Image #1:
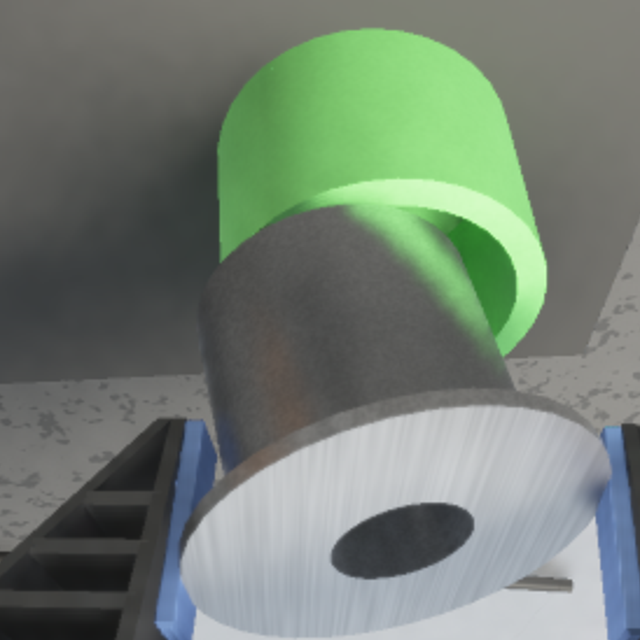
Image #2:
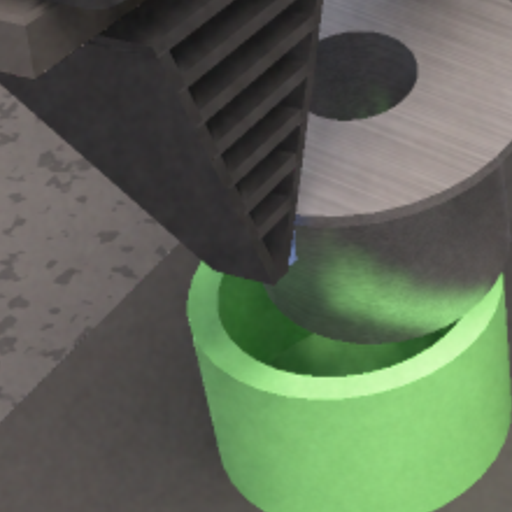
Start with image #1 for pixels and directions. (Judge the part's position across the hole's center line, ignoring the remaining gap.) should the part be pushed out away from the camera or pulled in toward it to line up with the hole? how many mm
pushed out away from the camera, 2.9 mm
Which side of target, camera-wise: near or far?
Near.
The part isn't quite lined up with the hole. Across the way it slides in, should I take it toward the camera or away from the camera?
away
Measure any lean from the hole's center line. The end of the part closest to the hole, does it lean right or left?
It leans left.
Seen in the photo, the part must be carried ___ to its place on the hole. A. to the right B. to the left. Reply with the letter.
A
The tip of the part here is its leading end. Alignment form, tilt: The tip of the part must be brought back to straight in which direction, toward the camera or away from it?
The tip must be brought back 2° toward the camera.
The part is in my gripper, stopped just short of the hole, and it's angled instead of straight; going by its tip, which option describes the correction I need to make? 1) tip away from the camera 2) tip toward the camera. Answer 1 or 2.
2
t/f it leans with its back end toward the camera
true
